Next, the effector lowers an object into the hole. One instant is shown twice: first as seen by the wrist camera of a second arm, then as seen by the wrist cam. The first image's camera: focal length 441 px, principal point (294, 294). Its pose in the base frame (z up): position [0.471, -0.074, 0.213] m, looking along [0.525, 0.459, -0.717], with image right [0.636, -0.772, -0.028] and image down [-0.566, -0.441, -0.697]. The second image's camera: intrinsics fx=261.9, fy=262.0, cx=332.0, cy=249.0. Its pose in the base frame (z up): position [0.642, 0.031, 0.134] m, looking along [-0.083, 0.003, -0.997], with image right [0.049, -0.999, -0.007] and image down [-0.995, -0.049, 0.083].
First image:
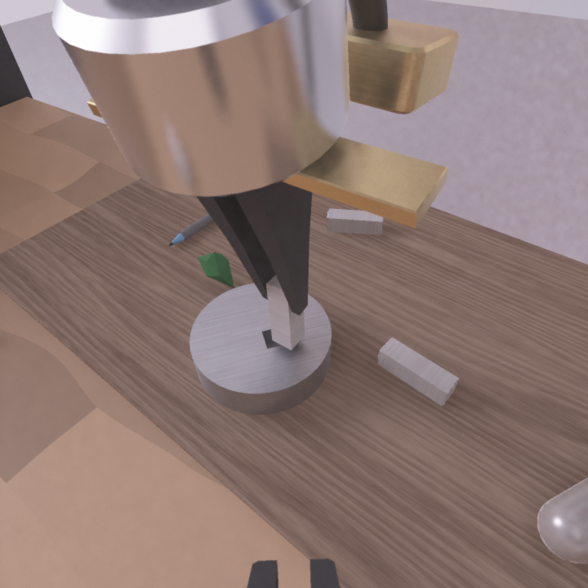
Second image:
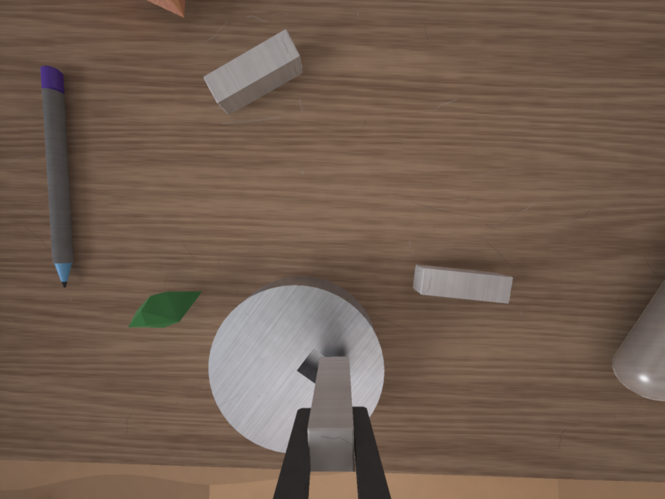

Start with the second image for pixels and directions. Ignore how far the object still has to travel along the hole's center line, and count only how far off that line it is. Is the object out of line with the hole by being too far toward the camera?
Yes
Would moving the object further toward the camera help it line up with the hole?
No
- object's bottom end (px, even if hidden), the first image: (288, 338)
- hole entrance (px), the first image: (275, 337)
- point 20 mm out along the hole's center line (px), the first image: (273, 313)
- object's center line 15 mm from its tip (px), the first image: (287, 319)
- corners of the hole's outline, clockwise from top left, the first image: (261, 331), (283, 326), (290, 343), (267, 348)
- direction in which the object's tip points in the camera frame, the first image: [0.04, 0.72, 0.69]
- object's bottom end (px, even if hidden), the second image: (335, 370)
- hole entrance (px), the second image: (316, 367)
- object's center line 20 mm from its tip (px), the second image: (333, 399)
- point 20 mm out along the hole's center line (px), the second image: (312, 396)
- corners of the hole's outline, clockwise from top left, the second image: (313, 348), (336, 365), (319, 387), (296, 370)
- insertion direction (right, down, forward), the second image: [0.01, -0.08, 1.00]
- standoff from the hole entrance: 3.9 mm
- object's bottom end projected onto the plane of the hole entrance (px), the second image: (335, 365)
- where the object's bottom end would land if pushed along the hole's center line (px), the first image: (288, 342)
